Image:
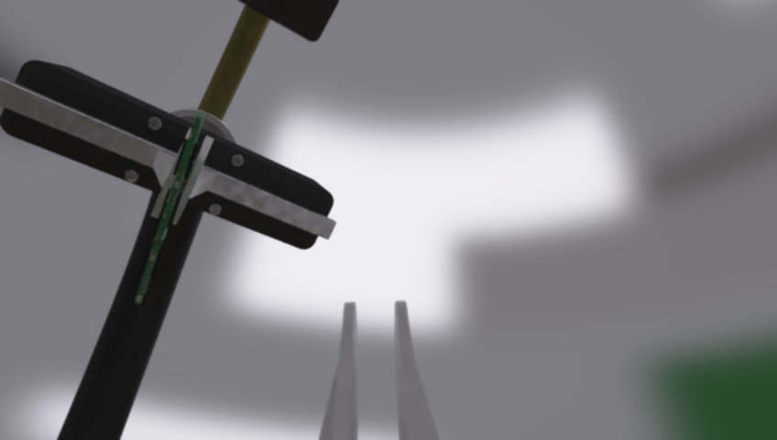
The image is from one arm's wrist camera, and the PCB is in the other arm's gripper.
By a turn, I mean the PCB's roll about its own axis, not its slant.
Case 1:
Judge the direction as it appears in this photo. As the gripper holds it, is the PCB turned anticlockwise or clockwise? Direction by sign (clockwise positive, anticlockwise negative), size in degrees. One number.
-5
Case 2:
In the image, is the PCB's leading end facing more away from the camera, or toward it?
toward
